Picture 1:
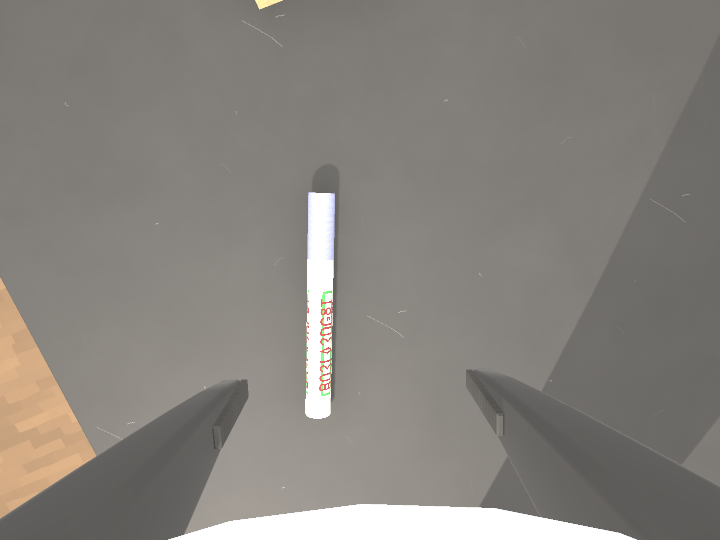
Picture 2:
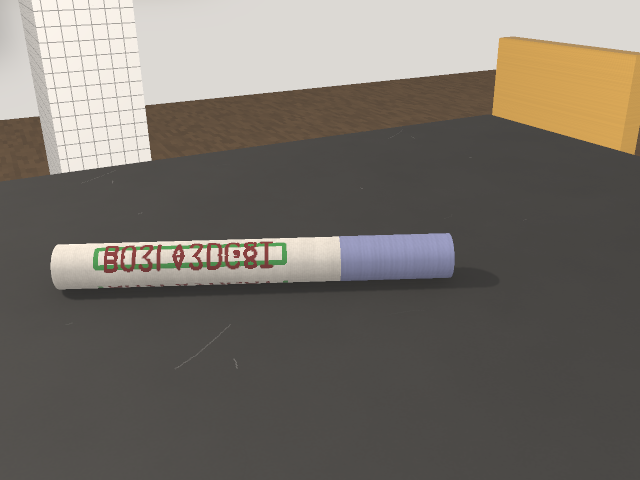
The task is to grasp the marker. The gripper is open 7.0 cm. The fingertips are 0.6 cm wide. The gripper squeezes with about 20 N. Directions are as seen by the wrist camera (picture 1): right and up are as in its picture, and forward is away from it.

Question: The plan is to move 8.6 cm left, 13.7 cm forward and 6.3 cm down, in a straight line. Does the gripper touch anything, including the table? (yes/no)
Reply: no
